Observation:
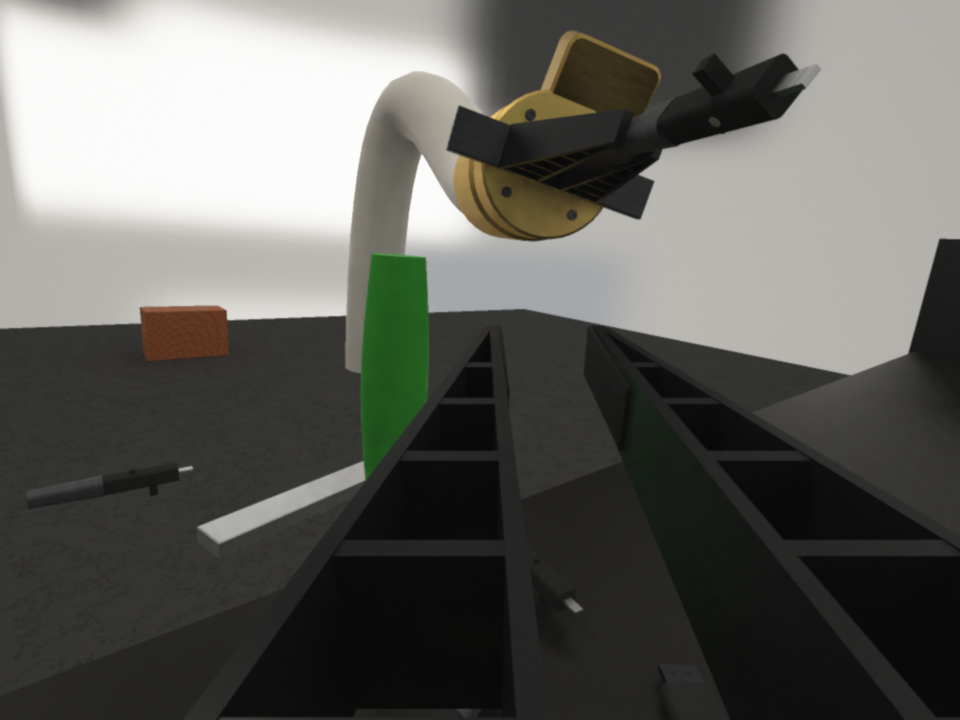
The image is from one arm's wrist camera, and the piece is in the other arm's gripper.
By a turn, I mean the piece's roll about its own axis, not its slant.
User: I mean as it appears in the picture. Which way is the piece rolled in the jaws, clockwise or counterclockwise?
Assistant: Clockwise

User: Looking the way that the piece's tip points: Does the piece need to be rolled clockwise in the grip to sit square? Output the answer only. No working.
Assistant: Yes
